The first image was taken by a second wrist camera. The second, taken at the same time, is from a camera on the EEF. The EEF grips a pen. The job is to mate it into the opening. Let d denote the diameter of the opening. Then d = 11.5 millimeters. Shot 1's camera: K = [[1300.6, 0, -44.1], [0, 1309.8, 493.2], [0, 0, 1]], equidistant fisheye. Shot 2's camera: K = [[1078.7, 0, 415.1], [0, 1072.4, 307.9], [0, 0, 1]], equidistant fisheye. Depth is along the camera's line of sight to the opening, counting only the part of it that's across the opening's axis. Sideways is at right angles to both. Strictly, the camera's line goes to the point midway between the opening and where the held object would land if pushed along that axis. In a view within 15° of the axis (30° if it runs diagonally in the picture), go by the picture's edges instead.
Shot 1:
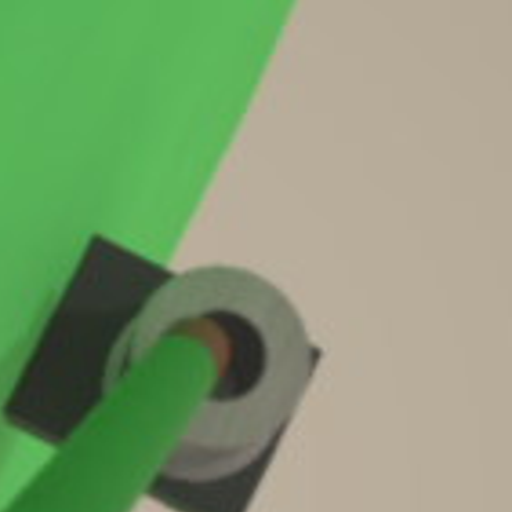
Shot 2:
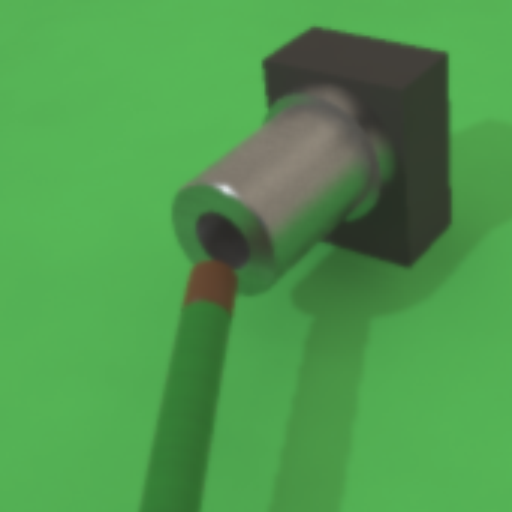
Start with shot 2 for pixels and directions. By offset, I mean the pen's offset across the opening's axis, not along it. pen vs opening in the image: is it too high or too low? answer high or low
low
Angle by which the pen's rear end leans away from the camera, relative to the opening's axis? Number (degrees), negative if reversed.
-18.2
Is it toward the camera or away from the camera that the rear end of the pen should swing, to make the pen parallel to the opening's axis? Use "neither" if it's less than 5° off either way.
Away
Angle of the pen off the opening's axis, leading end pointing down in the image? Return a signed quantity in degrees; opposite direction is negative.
-23.7
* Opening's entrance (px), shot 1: (221, 355)
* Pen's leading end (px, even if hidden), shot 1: (196, 347)
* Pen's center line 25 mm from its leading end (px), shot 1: (150, 408)
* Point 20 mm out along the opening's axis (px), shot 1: (245, 325)
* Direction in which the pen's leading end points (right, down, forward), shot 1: [0.36, -0.35, 0.87]
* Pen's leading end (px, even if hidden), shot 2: (214, 275)
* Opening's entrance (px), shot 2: (222, 241)
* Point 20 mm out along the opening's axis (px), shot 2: (146, 306)
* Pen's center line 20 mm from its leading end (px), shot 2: (197, 361)
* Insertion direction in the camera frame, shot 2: [0.49, -0.56, 0.67]
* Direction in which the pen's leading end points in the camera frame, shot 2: [0.00, -0.68, 0.73]
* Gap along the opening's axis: 5.1 mm
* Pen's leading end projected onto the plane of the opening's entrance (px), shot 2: (232, 259)
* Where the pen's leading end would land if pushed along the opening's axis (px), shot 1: (191, 354)
